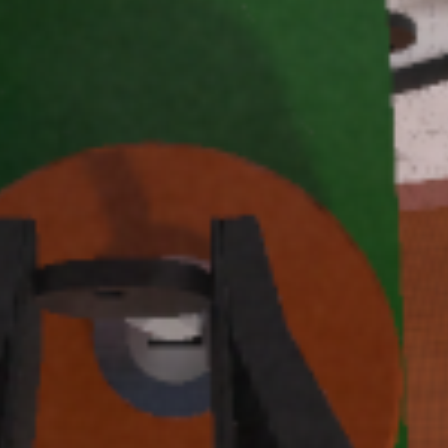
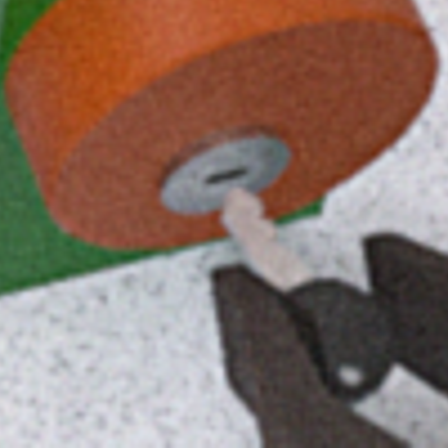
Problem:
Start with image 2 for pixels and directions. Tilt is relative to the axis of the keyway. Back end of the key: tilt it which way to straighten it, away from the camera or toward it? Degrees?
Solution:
Toward the camera, 4.6°

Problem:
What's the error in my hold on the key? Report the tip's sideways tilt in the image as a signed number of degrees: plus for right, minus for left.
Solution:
-9.4°

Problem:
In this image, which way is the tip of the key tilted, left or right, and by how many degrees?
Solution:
Left, 9.4 degrees
